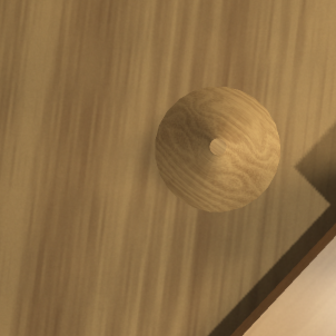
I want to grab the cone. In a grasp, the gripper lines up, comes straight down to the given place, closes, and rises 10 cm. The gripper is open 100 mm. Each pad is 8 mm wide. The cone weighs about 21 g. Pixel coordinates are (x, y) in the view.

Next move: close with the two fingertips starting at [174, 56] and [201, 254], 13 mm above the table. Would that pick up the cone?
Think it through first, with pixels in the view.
Way in: clear.
The fingers overlap it by 8 mm from their tips.
They meet a corner or a slope.
That's too steep for friction to hold.
Answer: No
